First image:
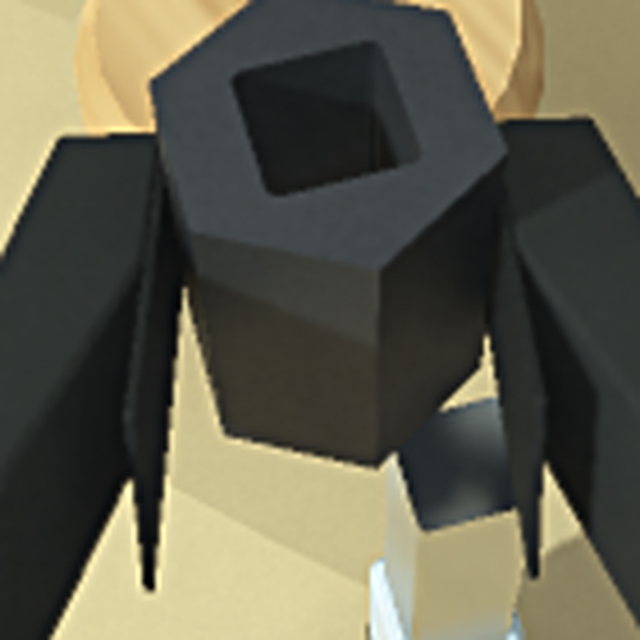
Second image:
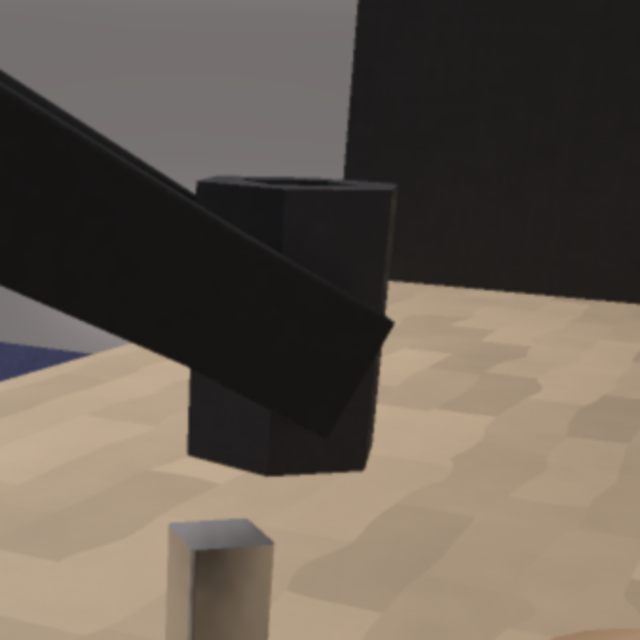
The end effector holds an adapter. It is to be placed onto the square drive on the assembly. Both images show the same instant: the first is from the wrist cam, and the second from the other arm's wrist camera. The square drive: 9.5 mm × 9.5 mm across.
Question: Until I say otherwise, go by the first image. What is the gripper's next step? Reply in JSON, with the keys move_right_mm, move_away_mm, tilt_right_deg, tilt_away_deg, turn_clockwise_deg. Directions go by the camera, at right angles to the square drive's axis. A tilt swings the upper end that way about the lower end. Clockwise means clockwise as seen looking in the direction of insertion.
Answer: {"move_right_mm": 10.2, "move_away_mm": -6.8, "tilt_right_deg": 0, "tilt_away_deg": 0, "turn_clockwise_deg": 1}
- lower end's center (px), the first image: (332,337)
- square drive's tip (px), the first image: (462,462)
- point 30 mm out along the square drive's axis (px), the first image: (484,262)
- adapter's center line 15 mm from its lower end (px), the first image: (329,233)
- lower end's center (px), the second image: (281,451)
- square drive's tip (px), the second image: (220,533)
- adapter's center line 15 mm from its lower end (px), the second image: (290,317)
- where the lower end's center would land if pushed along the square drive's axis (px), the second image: (277,508)
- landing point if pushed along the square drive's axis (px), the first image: (334,378)
